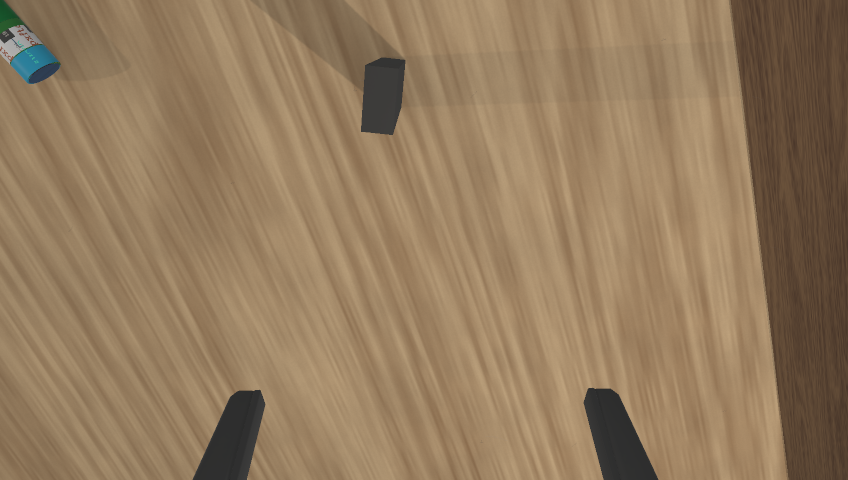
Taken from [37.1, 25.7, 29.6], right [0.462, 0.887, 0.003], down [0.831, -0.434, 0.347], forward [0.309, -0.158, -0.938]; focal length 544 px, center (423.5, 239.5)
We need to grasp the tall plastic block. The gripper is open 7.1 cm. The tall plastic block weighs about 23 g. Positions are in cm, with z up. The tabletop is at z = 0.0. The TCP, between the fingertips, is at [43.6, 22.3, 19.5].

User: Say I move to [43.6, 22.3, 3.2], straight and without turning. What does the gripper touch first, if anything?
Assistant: Nothing

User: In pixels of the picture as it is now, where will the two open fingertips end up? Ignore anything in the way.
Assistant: [352, 195] and [494, 195]

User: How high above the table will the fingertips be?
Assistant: 3.2 cm
